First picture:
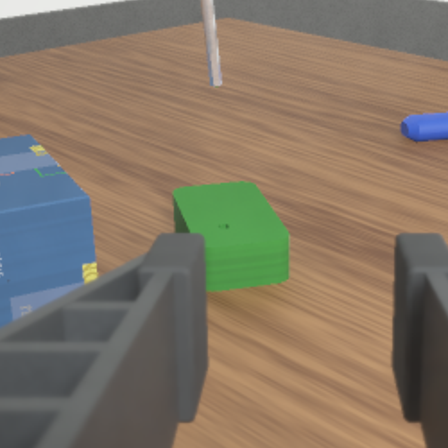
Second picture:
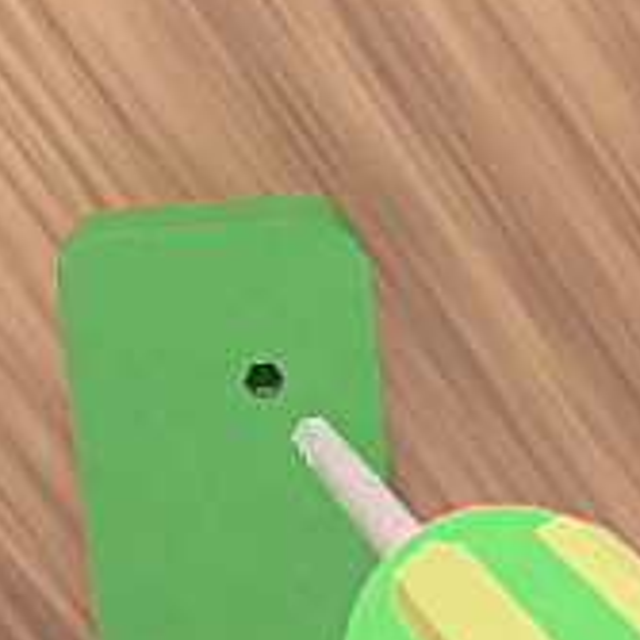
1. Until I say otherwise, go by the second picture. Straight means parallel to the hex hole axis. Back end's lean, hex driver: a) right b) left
a

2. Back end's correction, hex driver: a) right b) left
b

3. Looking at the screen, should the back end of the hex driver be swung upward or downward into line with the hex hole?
downward

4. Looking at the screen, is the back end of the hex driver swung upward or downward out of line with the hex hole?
upward

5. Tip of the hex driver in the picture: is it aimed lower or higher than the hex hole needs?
lower

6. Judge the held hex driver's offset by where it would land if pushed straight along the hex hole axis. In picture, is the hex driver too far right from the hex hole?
Yes

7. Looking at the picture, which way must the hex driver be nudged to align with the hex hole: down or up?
Down

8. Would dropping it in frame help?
Yes
